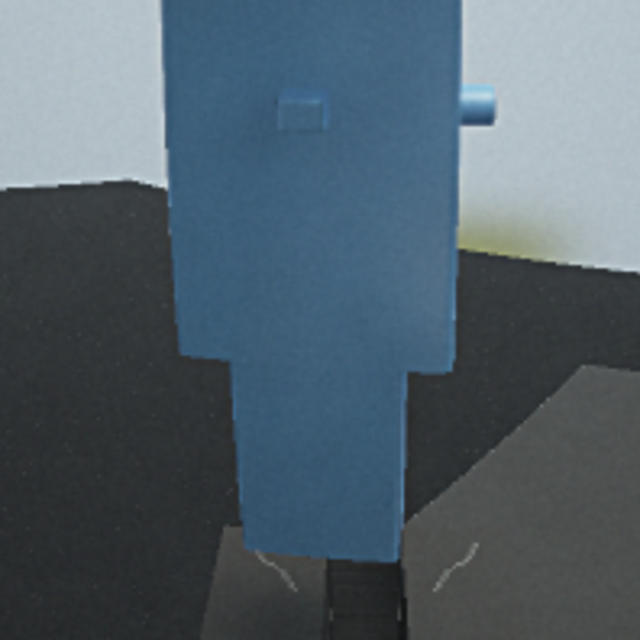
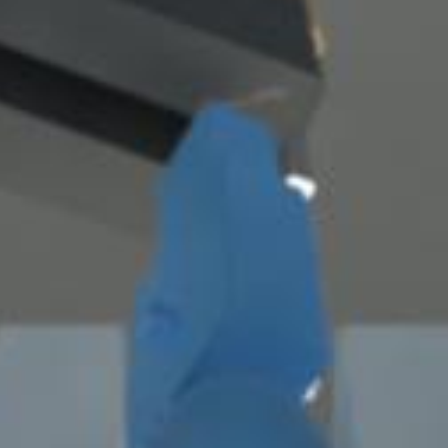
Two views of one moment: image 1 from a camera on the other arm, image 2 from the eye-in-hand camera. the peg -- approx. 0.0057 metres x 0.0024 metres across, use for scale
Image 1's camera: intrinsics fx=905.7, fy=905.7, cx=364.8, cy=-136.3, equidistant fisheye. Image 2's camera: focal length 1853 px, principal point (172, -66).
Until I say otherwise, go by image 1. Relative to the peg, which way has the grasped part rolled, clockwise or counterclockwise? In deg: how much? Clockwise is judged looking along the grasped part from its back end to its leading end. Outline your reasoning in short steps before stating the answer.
Across its leading end, its midline runs from (252, 521) to (401, 533)
Matched to the peg, that would run from (251, 525) to (401, 528)
So it's rolled about 5° clockwise
Answer: Clockwise, 5 degrees
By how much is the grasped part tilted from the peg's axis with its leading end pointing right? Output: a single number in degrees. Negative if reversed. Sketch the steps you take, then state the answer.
Leading end at (326, 528)
30 mm back along its center line: (318, 125)
If it were straight, that would be at (318, 125)
The difference has a component of 0.0 px left
At about 17.86 px/mm, that's 0.0 / 17.86 = 0.0 mm
Its back end leans asin(0.0 / 30) = 0° that way
Answer: 0
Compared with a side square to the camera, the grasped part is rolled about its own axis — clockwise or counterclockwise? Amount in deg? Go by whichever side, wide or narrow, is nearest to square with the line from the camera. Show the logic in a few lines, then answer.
Across its leading end, its midline runs from (252, 521) to (401, 533)
Square to the camera, that would run from (251, 528) to (401, 526)
So it's rolled about 8° clockwise
Answer: Clockwise, 8 degrees
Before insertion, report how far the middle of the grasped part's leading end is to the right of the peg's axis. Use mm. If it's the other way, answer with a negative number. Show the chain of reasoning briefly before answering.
Leading end at (326, 528), peg at (365, 471)
Gap along the axis ≈ 1.6 mm
Pushed straight on, it lands at (326, 544)
Its miss has a component of 39.2 px left
Scale that way ≈ 13.92 px/mm
Offset = 39.2 / 13.92 = 2.8 mm
Answer: -2.8
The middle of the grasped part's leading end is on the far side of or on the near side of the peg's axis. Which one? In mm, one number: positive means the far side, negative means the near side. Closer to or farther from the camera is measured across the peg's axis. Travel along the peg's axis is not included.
-8.6
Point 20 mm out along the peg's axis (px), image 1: (365, 247)
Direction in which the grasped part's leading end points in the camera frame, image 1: [0.00, 1.00, 0.01]
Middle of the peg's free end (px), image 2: (289, 207)
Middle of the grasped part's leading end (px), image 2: (214, 157)
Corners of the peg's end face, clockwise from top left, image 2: (290, 176), (314, 185), (288, 237), (264, 228)
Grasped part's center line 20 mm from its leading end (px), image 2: (219, 269)
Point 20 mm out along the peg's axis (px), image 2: (304, 322)
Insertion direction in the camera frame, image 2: [0.00, -0.33, 0.94]
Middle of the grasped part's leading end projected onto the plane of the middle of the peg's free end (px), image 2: (213, 150)
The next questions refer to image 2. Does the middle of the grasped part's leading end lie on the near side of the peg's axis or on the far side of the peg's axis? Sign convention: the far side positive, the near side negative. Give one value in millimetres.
-6.4
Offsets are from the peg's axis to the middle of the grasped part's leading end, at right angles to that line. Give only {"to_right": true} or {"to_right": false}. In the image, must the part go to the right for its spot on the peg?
{"to_right": true}
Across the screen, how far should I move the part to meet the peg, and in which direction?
6.4 mm to the right
